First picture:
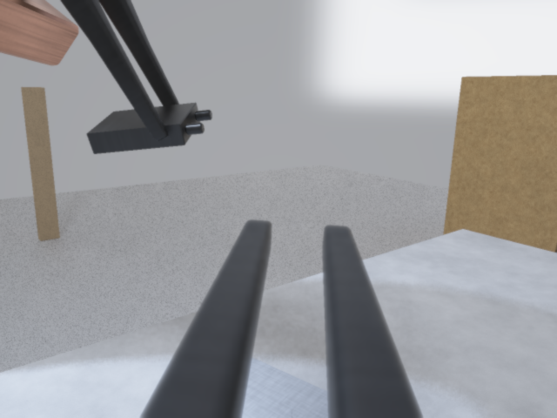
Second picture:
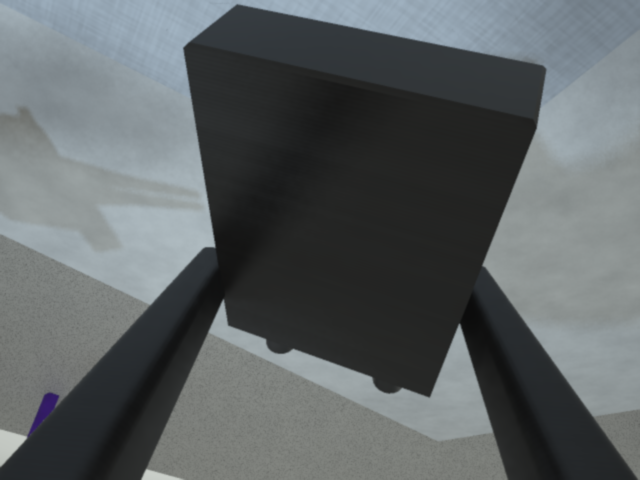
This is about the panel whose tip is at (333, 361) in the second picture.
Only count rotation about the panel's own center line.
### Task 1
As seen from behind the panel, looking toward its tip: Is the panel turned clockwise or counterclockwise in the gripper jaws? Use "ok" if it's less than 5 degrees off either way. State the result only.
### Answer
clockwise
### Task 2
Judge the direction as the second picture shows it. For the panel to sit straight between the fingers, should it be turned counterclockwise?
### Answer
yes
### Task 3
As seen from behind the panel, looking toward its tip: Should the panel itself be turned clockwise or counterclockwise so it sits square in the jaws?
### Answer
counterclockwise
